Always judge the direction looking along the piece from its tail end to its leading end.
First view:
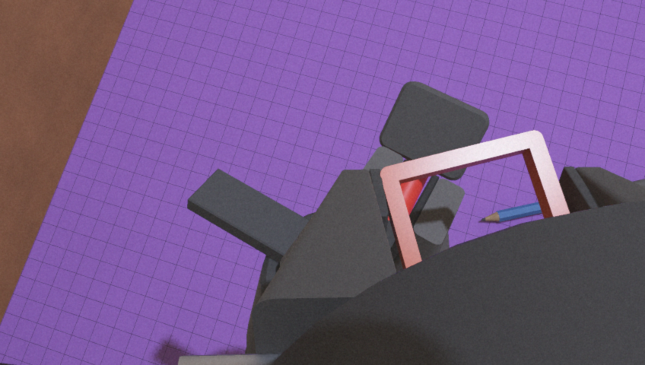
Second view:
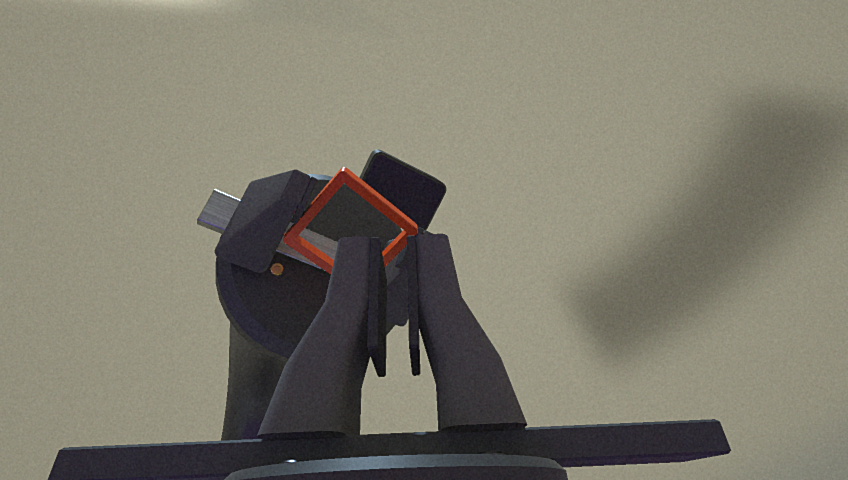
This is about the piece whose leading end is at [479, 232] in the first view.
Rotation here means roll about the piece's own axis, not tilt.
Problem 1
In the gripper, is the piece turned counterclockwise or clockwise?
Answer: Counterclockwise
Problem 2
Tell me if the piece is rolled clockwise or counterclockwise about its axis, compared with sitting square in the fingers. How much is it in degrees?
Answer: Counterclockwise, 13°
